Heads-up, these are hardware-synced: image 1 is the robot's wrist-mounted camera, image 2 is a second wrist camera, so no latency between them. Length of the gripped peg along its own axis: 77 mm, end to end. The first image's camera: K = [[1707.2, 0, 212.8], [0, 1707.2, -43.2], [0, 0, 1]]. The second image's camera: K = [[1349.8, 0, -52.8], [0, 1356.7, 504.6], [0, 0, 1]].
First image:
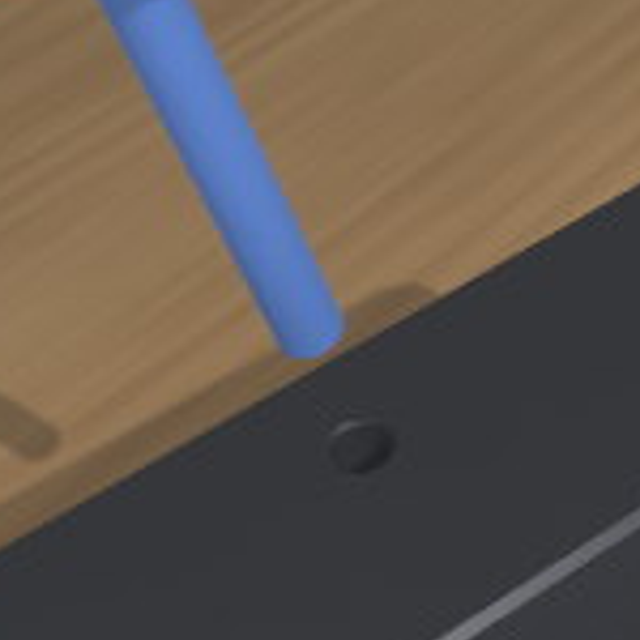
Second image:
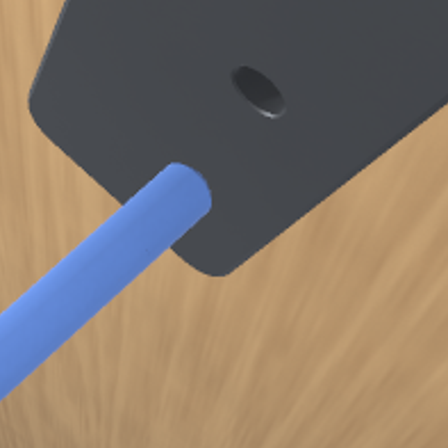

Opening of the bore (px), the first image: x=360, y=446
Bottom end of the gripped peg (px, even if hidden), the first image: x=313, y=336
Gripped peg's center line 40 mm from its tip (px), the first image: x=155, y=22
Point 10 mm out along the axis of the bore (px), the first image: x=336, y=366
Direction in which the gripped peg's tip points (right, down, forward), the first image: [0.36, 0.77, 0.53]
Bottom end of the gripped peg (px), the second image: x=193, y=184
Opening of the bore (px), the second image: x=258, y=92
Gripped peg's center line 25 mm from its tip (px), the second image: x=36, y=324
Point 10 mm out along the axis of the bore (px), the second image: x=200, y=156
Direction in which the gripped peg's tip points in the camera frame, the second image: [0.71, -0.65, 0.27]
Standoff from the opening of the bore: 13.3 mm
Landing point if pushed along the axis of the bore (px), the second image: x=269, y=97
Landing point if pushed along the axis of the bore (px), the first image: x=345, y=443

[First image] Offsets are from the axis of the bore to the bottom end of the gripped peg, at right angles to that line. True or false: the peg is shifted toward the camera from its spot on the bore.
False

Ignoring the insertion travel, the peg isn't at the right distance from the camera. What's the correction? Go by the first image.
Bring it closer to the camera.

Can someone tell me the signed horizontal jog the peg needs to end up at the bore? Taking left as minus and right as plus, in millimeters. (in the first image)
+1.3 mm

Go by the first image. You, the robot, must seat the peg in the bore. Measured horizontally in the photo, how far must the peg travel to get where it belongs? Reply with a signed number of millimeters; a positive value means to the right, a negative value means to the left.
+1.3 mm

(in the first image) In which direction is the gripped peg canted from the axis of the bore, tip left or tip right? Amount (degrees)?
Right, 7°

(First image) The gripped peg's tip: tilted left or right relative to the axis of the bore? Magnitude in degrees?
Right, 7°

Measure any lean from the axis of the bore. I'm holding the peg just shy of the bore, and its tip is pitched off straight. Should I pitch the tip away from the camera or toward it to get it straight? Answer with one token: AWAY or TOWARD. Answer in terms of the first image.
TOWARD

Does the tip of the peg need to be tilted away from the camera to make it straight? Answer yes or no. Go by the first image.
no

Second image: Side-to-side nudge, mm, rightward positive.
-1.4 mm
